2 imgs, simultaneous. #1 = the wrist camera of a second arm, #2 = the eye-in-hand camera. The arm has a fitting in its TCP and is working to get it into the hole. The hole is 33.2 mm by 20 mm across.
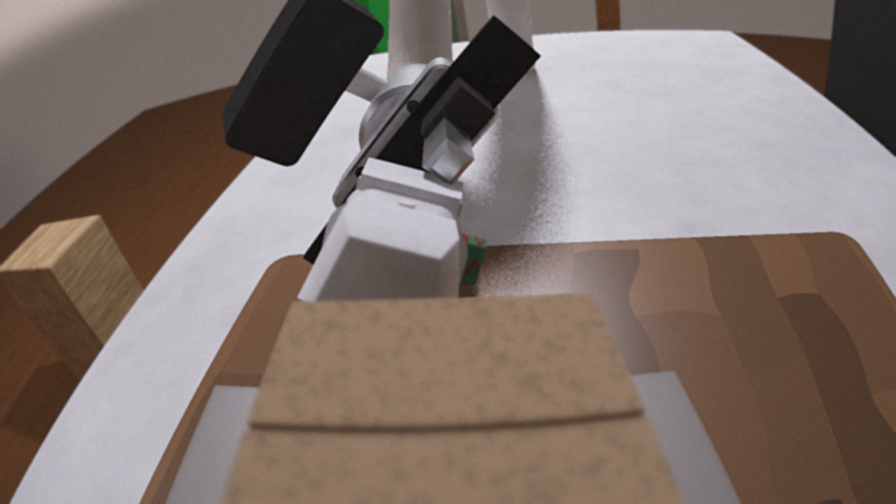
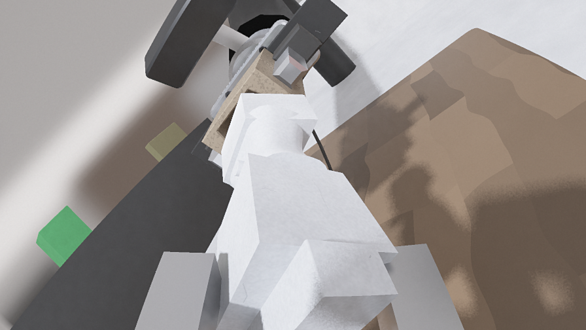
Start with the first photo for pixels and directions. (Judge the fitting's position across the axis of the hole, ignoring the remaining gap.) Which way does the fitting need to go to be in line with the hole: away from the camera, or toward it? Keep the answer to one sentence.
It needs to go away from the camera.
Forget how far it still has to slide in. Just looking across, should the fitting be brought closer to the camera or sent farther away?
farther away
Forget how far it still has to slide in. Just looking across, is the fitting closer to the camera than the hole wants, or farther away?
closer
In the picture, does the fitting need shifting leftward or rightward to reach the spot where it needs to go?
It needs shifting rightward.
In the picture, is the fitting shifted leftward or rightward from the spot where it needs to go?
It's shifted leftward.
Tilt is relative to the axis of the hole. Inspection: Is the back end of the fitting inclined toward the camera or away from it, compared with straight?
The back end is inclined 14° away from the camera.
